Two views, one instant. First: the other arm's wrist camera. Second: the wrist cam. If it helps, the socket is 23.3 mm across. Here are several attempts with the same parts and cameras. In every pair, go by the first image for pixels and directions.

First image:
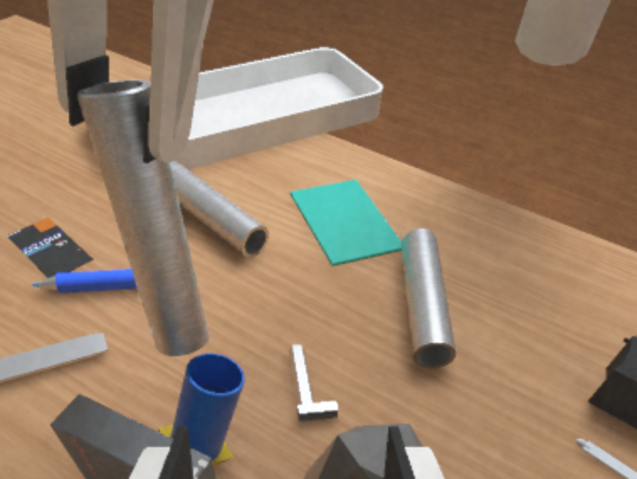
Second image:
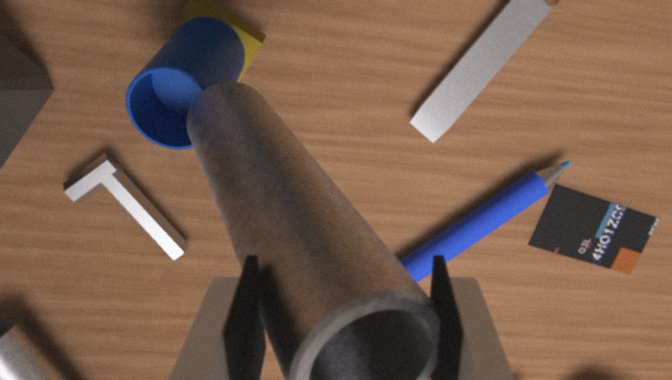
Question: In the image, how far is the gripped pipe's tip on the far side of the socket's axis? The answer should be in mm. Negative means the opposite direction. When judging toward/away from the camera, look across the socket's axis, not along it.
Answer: 7
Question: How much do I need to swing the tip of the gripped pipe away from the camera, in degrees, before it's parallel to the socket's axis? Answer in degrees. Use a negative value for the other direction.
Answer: 5
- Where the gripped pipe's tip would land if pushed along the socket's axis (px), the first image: (179, 353)
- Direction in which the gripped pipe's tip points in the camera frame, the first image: [0.08, 0.77, 0.63]

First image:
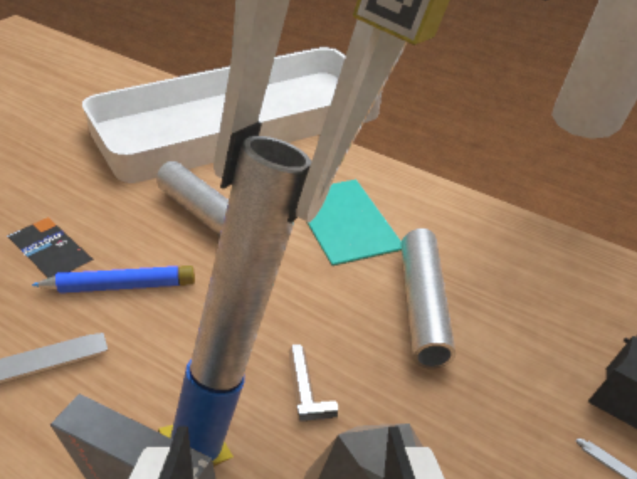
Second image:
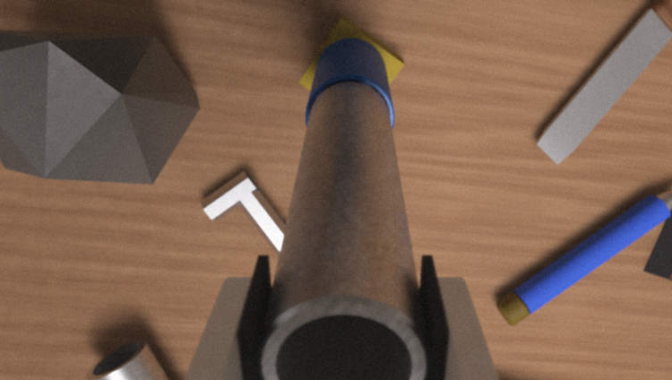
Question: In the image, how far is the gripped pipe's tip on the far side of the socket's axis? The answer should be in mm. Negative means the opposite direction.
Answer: 0
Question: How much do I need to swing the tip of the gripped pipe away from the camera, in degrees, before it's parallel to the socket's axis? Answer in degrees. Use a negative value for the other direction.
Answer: 0
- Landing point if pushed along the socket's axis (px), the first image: (215, 373)
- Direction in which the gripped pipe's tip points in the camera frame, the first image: [-0.30, 0.69, 0.66]

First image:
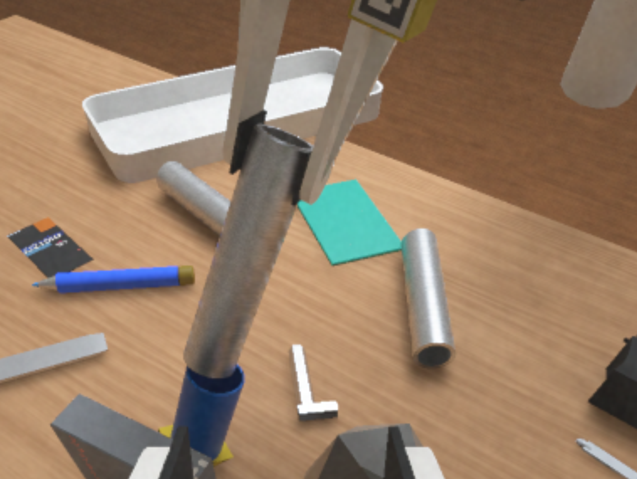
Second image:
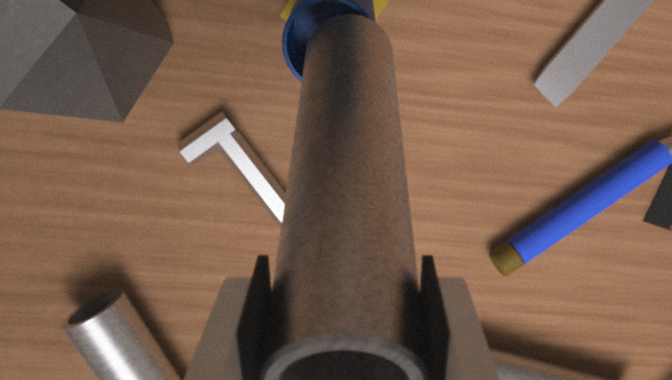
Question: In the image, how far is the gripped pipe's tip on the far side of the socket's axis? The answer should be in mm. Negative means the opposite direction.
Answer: 4
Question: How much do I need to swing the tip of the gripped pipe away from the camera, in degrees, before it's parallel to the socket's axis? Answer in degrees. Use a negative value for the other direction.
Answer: 10
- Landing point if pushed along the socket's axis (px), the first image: (208, 365)
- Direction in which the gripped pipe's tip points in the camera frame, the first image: [-0.36, 0.77, 0.52]

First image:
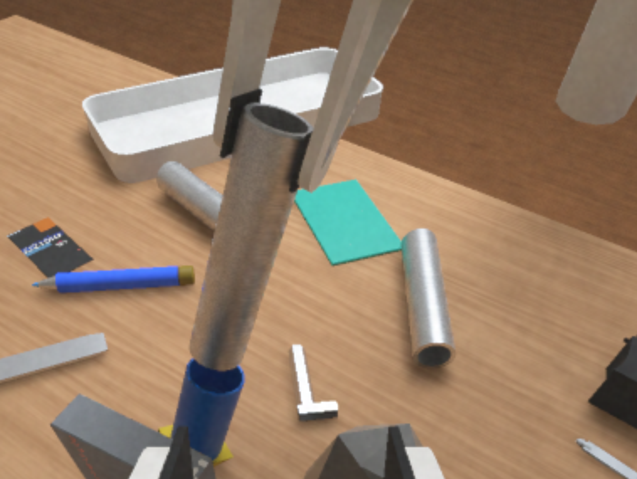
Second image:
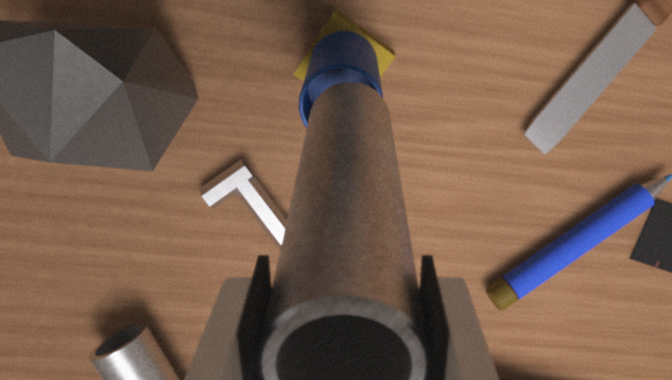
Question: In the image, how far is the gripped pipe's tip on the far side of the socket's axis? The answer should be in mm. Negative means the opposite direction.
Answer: 2
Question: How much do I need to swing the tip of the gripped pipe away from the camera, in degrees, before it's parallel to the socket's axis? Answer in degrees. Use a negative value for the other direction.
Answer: 0
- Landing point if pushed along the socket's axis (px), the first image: (211, 369)
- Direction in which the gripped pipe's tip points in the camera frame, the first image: [-0.30, 0.69, 0.66]
